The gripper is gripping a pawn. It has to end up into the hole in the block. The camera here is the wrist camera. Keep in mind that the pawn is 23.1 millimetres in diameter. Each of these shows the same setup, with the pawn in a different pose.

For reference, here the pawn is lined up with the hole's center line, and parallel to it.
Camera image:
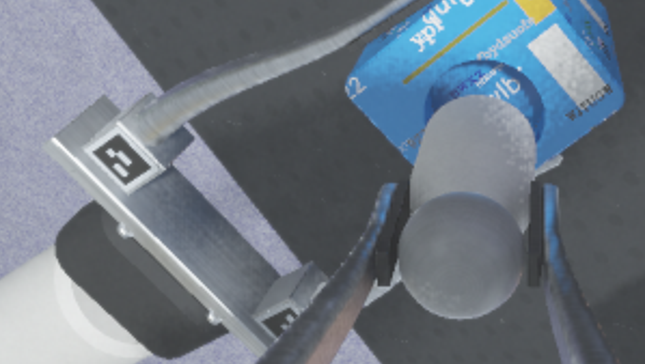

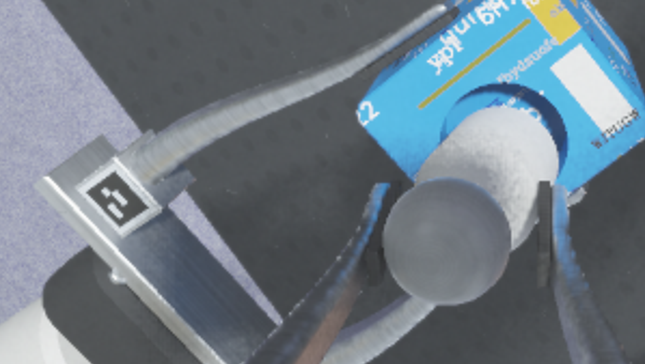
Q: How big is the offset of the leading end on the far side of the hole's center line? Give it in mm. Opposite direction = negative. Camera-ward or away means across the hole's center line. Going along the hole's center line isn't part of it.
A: 2.3

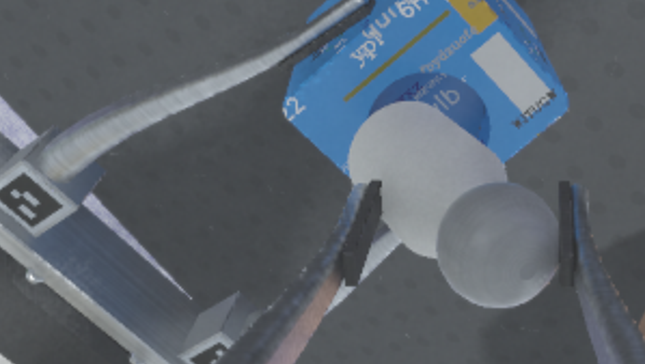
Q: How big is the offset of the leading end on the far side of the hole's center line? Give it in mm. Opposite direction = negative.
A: -0.8

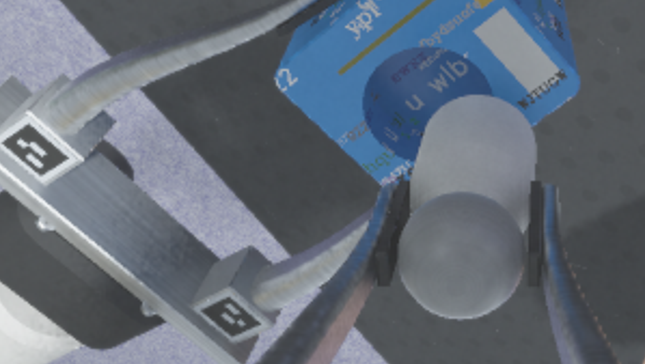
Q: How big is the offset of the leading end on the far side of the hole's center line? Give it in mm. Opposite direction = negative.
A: 6.5

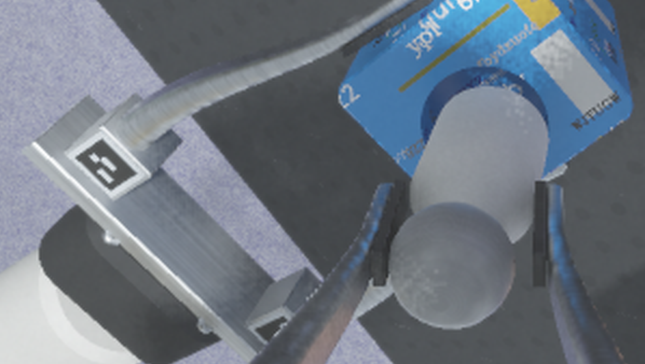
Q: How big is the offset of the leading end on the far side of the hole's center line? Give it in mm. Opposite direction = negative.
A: -0.5

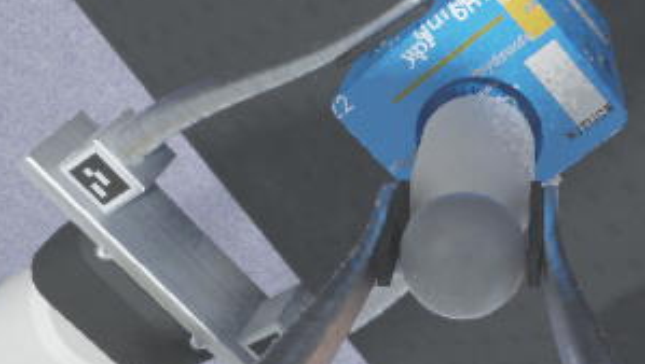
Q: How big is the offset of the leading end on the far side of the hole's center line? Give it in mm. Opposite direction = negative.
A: 0.2

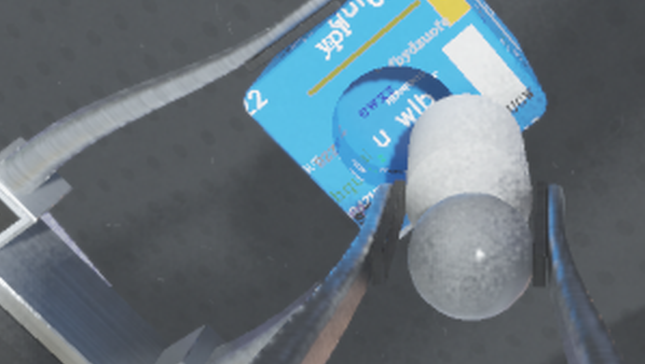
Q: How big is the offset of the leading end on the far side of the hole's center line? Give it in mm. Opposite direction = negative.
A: 2.9

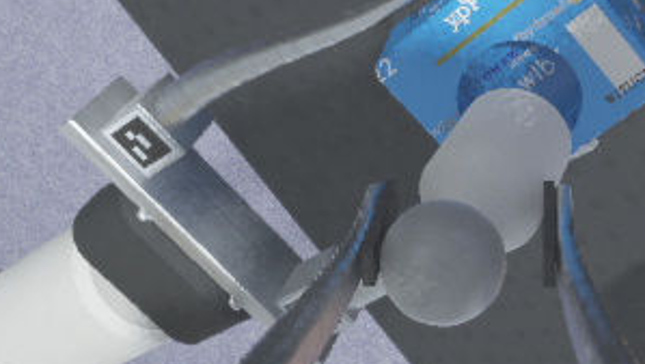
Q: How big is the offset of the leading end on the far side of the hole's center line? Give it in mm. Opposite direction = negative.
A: 3.5
